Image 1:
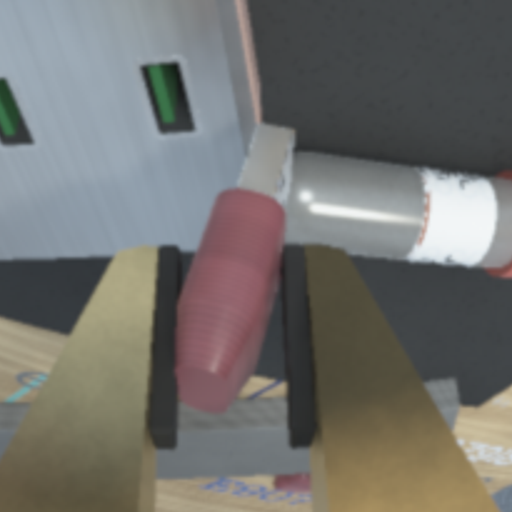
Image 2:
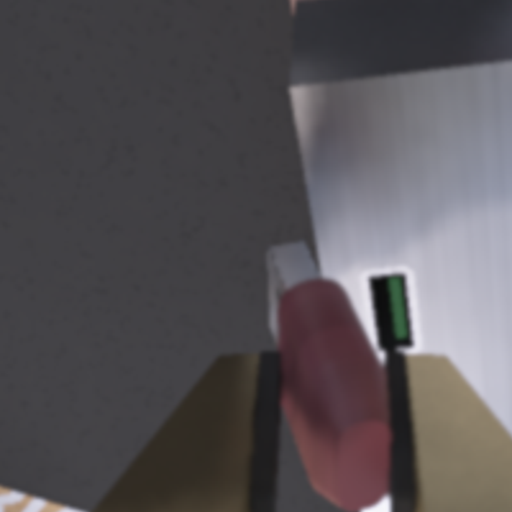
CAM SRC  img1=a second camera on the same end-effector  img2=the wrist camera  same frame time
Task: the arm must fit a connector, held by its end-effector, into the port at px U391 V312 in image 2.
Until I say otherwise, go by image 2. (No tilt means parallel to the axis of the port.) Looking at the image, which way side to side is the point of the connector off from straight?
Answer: Left

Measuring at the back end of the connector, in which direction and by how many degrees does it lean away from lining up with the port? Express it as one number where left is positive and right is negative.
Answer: -15°

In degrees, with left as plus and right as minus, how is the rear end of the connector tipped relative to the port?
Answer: -15°

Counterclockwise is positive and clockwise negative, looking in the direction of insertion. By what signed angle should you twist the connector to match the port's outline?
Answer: +7°

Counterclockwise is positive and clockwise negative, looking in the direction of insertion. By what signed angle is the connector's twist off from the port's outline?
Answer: -7°

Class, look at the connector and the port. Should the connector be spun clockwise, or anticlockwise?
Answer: anticlockwise

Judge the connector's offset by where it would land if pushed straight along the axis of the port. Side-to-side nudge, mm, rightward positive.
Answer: 12.7 mm

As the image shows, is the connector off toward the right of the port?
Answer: No

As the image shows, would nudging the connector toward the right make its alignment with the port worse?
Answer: No

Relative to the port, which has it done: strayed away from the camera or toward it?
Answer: toward

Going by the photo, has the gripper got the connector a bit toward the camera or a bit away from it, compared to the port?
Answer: A bit toward the camera, 7.1 mm.

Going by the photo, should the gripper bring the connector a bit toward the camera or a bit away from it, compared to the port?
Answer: A bit away from the camera, 7.1 mm.
